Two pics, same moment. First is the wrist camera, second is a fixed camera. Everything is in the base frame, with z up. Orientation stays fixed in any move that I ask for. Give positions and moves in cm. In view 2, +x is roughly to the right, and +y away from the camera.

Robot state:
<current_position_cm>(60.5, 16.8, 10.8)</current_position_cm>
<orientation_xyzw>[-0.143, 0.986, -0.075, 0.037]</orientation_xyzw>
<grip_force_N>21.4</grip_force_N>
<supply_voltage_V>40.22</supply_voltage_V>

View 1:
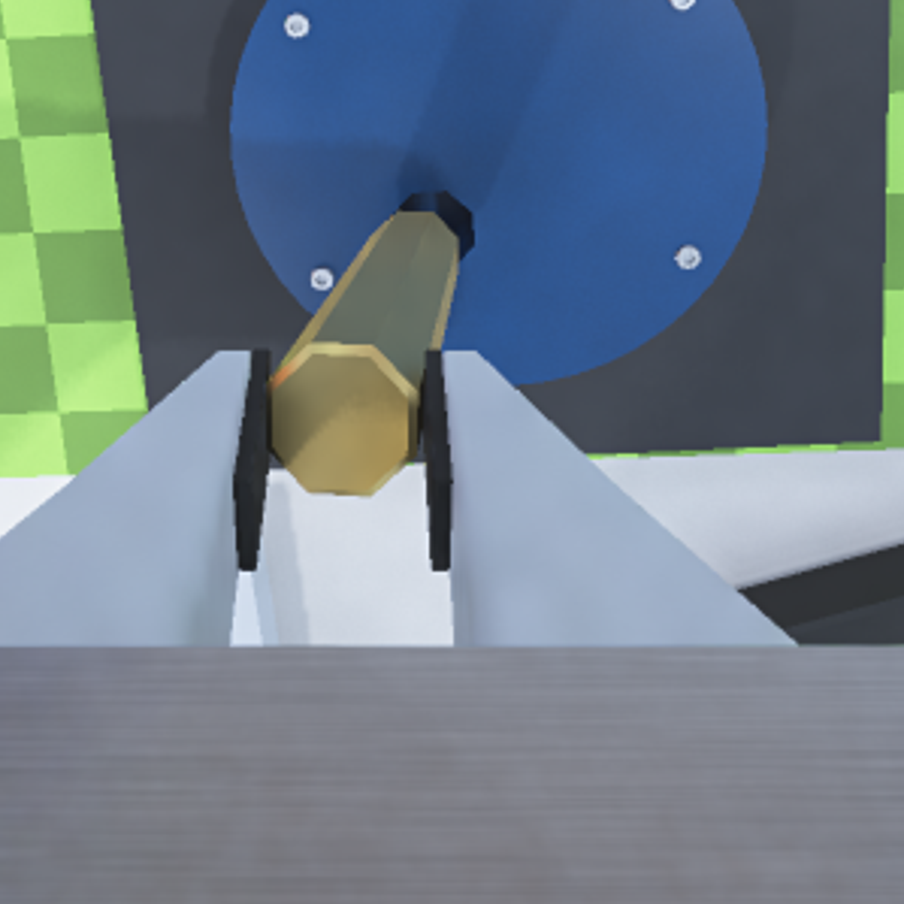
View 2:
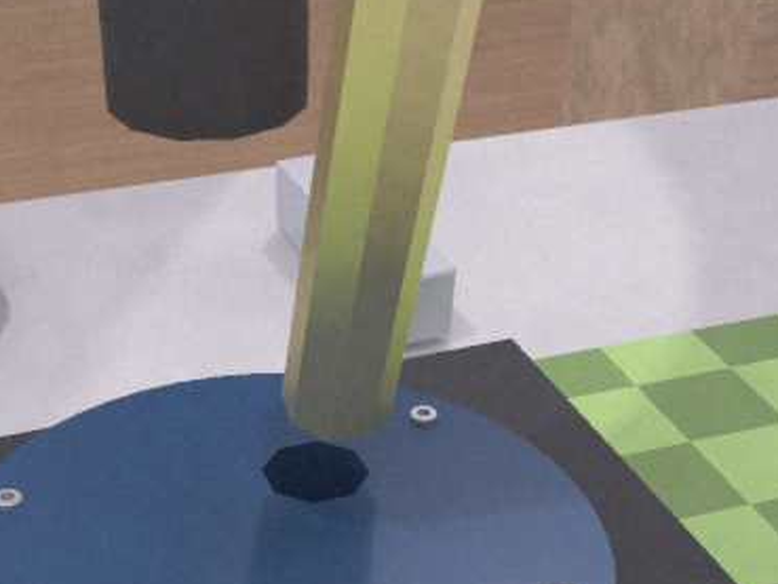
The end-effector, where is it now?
(60.5, 16.8, 10.8)
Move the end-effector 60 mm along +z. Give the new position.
(60.5, 16.8, 16.8)
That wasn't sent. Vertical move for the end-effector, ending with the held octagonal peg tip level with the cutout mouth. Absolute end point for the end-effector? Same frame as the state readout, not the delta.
(60.5, 16.8, 9.6)
